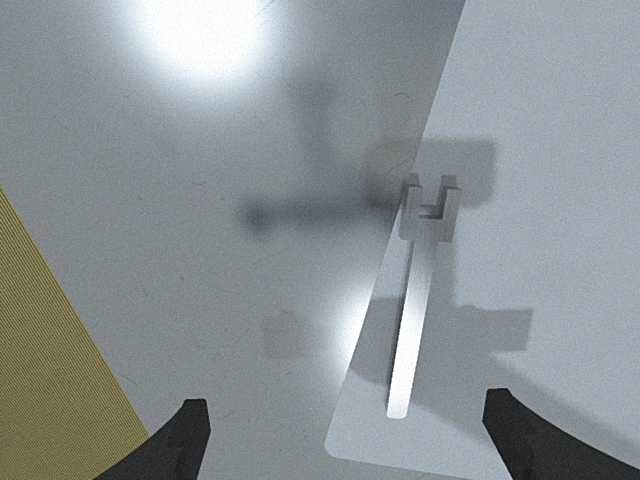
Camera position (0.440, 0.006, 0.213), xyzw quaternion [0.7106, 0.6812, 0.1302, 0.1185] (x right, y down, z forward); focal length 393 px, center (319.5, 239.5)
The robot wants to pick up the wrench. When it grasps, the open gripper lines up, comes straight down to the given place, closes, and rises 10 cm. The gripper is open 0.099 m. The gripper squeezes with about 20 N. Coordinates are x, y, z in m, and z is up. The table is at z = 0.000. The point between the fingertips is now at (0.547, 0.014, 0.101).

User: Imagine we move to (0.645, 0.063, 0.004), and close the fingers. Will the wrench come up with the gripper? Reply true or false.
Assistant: true

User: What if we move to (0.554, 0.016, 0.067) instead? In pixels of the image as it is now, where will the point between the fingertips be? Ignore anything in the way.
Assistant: (345, 364)

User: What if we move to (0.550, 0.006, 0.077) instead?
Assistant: (323, 373)

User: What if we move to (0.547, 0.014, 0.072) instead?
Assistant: (341, 358)

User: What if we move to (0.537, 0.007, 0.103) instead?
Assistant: (327, 390)

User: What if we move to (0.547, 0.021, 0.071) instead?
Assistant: (357, 356)

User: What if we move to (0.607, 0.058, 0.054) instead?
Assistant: (424, 428)

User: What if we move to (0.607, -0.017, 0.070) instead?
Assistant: (280, 460)

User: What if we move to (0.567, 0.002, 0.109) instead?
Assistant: (317, 472)
